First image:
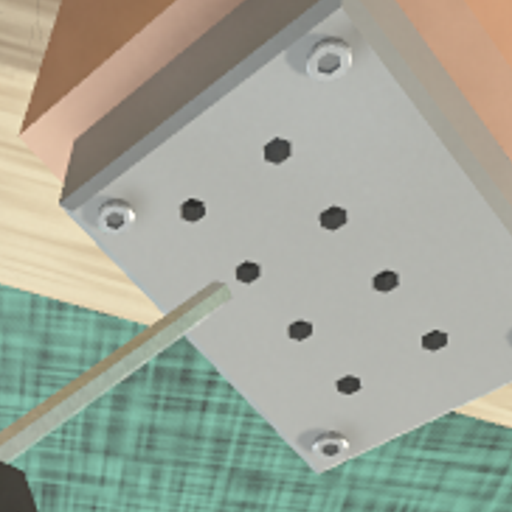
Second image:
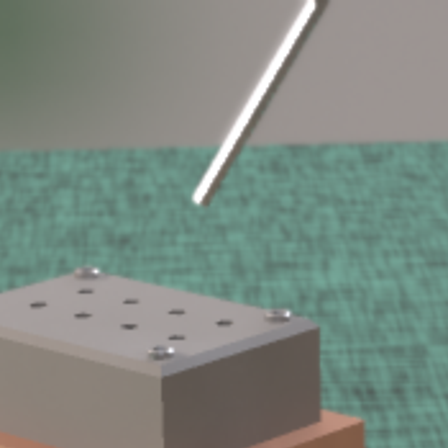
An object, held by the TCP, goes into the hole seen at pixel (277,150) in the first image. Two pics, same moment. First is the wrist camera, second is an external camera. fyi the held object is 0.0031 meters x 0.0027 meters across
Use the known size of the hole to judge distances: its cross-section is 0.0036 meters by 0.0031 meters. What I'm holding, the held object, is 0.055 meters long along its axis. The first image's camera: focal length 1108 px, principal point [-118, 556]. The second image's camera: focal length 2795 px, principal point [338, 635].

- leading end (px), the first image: [220, 292]
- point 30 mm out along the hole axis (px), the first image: [277, 291]
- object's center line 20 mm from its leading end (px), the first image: [112, 370]
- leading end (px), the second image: [201, 203]
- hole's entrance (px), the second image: [177, 337]
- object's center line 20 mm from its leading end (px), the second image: [258, 105]
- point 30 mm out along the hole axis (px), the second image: [172, 169]
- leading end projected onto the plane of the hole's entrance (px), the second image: [204, 328]
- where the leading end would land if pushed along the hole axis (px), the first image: [226, 189]
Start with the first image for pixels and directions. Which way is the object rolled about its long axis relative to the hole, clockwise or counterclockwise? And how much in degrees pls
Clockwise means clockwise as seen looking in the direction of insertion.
Unclear from this view: probably between 9° counterclockwise and 37° counterclockwise. A closer look or another angle would help.
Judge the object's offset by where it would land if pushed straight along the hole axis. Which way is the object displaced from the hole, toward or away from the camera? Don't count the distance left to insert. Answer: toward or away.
away
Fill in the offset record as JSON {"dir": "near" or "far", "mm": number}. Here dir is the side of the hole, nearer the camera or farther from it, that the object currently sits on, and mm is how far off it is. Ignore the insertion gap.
{"dir": "far", "mm": 4.6}
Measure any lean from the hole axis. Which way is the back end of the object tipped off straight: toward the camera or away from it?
The back end is tipped toward the camera.
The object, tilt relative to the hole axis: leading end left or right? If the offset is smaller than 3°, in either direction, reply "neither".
right
